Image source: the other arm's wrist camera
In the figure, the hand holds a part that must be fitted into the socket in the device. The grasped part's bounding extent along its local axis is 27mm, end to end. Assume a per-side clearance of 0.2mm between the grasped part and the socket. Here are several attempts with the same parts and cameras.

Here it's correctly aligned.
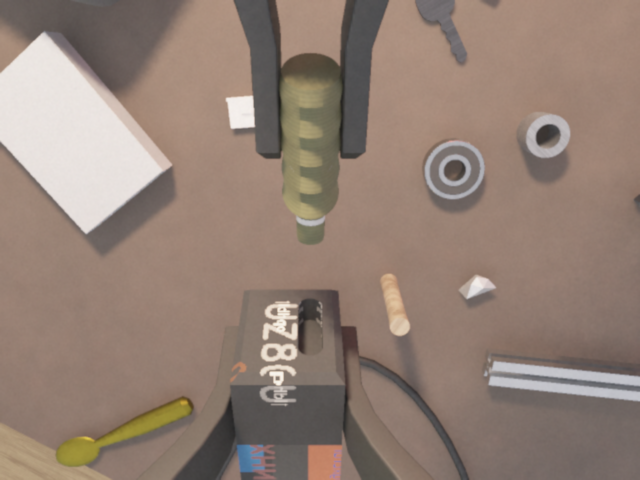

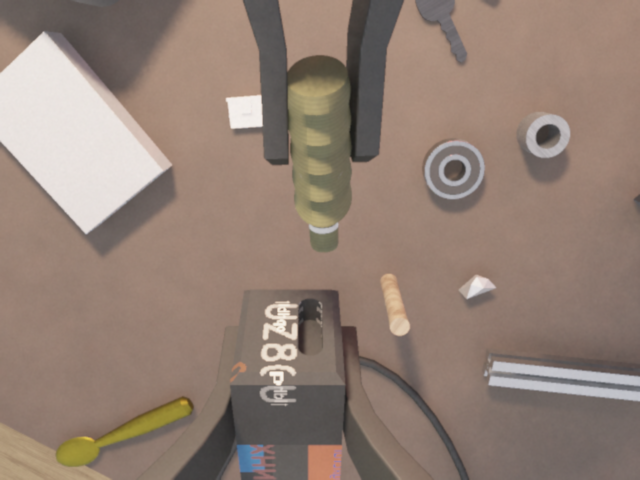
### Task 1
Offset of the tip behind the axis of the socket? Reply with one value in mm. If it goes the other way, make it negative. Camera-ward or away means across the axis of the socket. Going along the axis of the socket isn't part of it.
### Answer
-2
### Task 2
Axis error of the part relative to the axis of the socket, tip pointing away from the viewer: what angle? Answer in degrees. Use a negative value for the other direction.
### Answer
+1
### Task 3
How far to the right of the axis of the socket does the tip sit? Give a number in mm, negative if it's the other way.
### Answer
+3
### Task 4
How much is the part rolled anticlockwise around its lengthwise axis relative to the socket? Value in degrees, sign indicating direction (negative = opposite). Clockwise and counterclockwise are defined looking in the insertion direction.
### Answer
-1
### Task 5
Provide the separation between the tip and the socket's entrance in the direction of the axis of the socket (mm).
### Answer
26
